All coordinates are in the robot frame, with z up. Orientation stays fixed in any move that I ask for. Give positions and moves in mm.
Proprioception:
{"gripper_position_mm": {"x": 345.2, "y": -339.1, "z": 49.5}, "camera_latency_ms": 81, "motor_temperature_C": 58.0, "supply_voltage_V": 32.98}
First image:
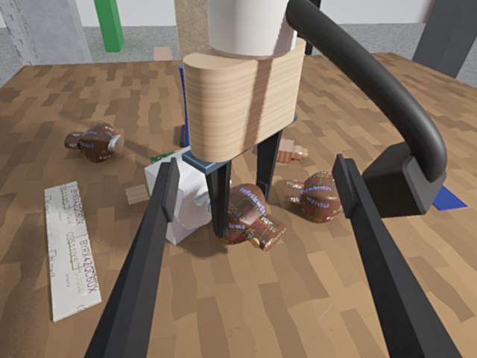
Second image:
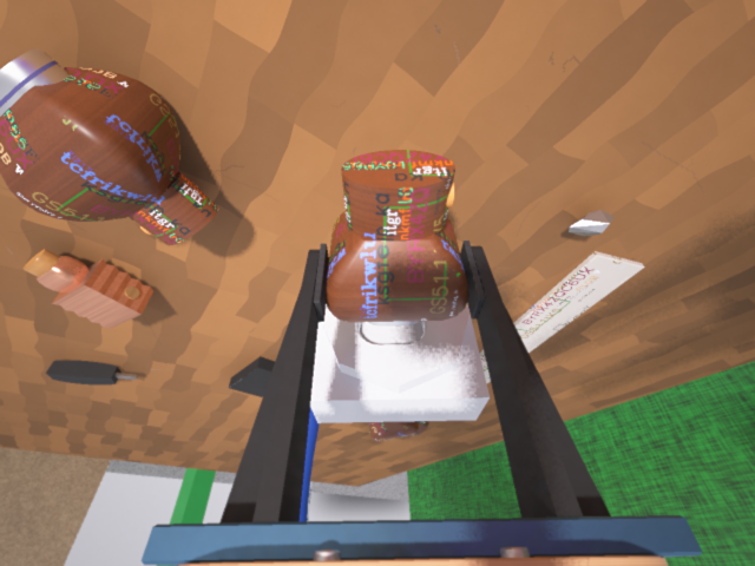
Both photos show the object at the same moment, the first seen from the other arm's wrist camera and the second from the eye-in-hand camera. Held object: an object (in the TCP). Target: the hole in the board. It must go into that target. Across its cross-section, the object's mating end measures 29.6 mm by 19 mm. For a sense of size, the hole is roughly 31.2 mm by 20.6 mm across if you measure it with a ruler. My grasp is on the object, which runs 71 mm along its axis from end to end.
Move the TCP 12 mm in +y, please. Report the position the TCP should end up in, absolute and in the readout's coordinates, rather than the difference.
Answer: {"x": 345.2, "y": -327.1, "z": 49.5}
